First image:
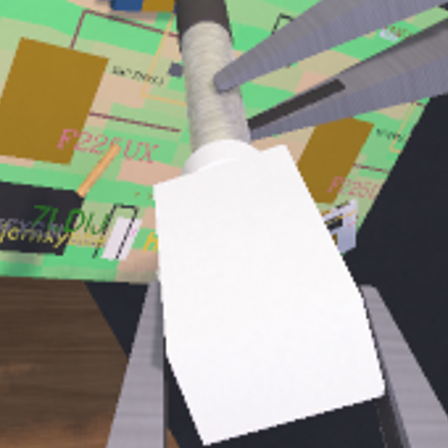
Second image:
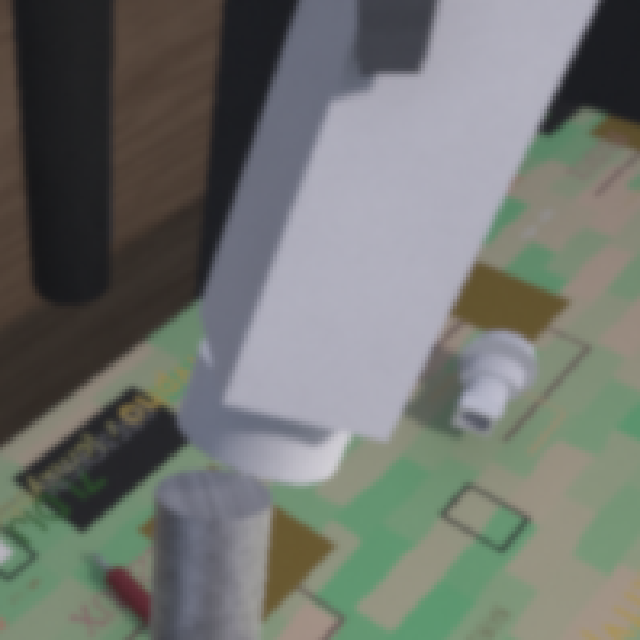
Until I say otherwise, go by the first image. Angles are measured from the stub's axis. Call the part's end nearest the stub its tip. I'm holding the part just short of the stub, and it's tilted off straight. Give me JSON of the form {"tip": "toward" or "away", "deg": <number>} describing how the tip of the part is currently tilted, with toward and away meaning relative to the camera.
{"tip": "away", "deg": 14}
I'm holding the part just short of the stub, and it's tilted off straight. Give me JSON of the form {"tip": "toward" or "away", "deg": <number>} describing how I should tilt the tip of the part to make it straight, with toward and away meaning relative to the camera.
{"tip": "toward", "deg": 14}
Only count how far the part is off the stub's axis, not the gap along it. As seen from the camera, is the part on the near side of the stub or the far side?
near
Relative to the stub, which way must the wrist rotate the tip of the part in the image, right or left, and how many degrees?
Right, 3 degrees
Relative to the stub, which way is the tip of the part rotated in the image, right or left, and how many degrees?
Left, 3 degrees
